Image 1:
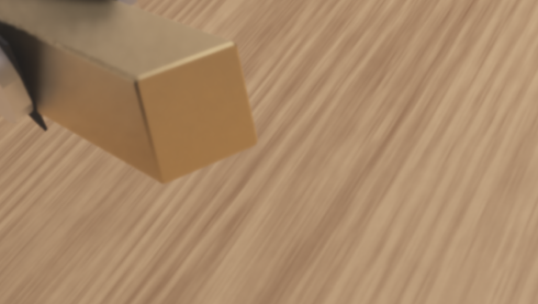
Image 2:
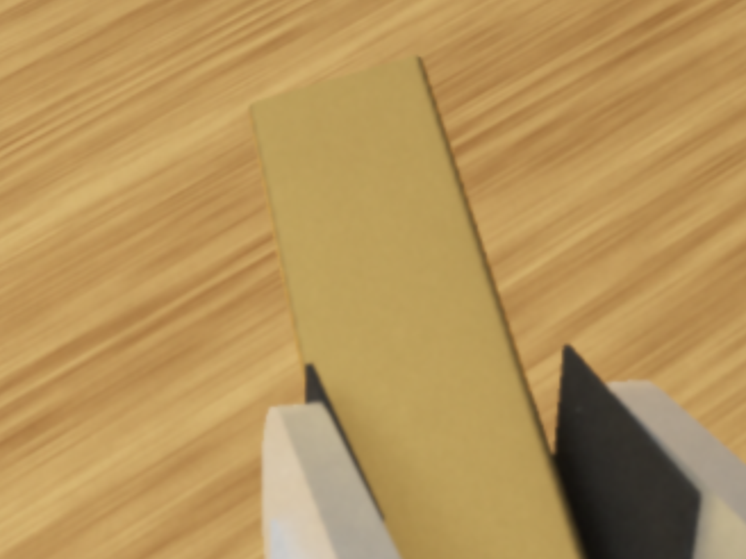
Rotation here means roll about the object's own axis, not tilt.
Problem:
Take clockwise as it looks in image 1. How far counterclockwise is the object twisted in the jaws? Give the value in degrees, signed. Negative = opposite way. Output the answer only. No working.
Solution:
-14
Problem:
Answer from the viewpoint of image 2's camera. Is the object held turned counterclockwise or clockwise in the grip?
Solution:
Counterclockwise
